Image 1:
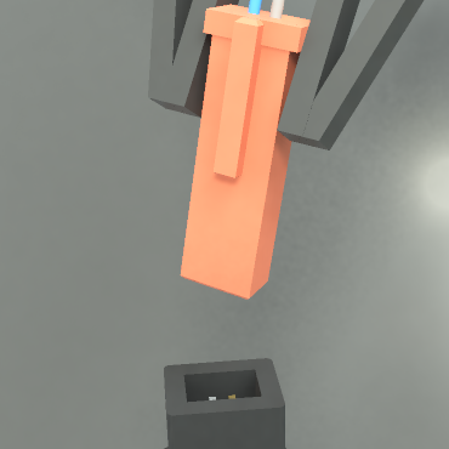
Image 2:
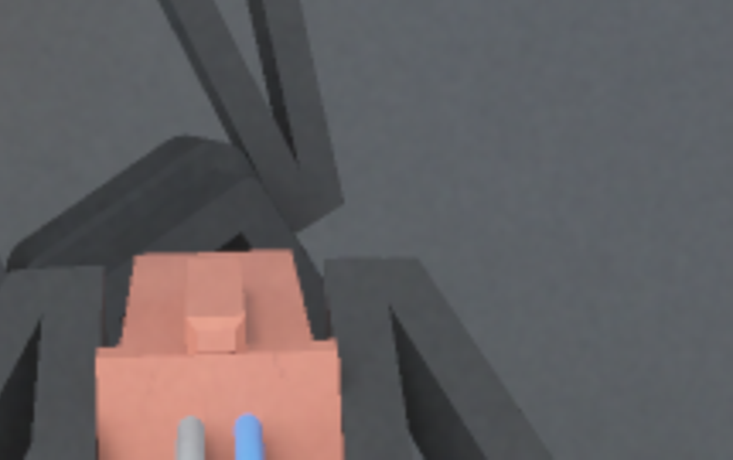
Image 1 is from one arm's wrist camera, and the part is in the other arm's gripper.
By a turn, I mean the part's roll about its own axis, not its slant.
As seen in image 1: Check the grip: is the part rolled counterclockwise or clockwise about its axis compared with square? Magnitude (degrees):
0°
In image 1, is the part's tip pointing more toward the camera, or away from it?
Away
